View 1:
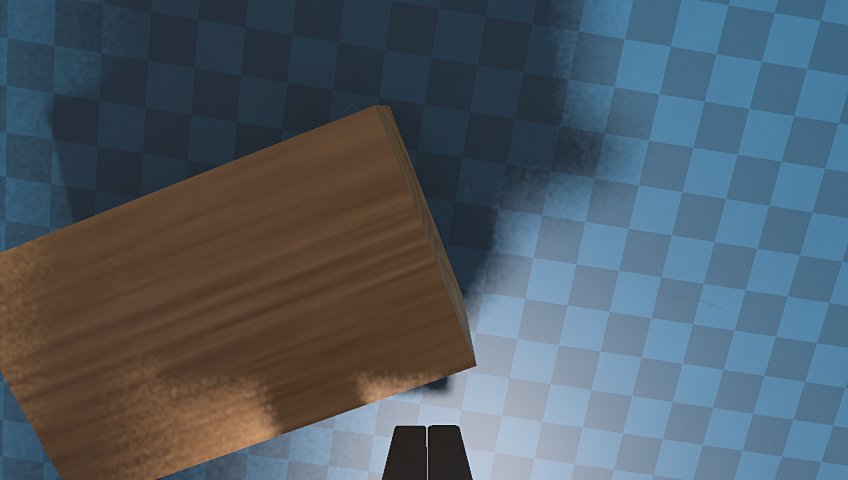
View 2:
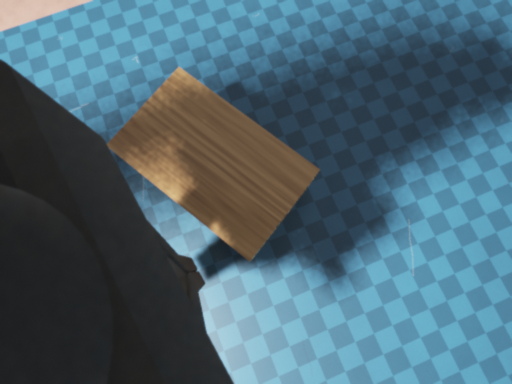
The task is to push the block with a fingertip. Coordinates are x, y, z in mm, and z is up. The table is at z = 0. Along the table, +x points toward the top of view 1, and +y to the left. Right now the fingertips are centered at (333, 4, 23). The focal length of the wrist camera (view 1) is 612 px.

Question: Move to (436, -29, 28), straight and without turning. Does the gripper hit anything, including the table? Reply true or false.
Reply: true

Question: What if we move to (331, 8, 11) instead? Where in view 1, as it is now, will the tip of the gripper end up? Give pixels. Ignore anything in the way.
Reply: (412, 440)

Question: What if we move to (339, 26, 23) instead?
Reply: (341, 434)

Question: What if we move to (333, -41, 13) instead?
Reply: (588, 438)

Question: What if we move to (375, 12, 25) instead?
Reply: (396, 305)
